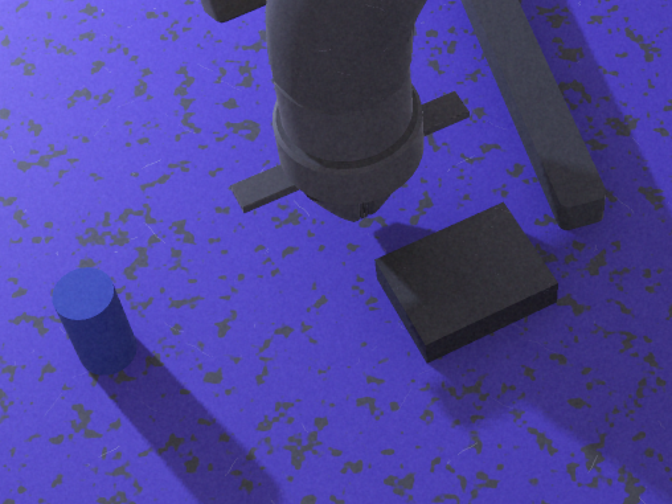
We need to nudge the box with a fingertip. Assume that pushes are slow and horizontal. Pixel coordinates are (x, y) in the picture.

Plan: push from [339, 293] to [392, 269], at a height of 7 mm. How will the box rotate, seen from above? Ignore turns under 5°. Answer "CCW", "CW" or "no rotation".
CW
